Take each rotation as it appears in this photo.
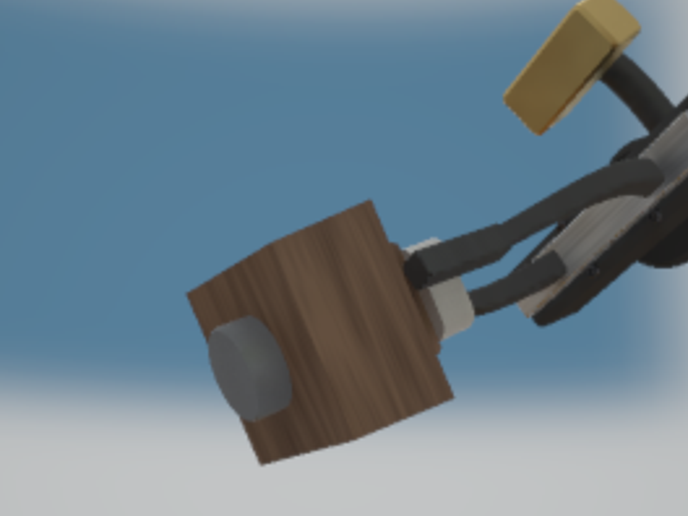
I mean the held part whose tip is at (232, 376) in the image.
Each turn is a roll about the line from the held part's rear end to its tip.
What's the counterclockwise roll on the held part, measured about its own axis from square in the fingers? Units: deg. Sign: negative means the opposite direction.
-17
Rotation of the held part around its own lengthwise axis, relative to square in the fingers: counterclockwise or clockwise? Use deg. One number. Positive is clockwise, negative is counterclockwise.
17
